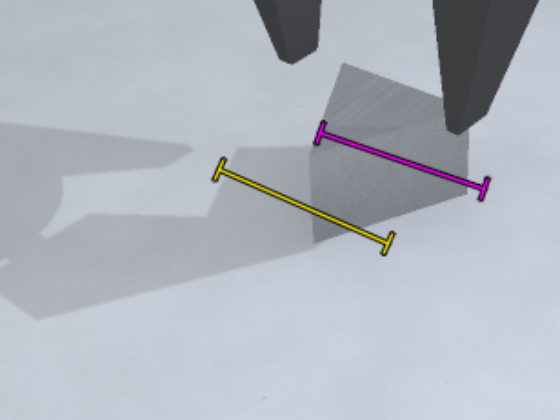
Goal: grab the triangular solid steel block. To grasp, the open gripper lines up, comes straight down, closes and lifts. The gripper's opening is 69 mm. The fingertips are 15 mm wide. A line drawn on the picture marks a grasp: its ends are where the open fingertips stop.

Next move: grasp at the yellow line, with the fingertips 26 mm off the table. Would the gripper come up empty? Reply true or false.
true
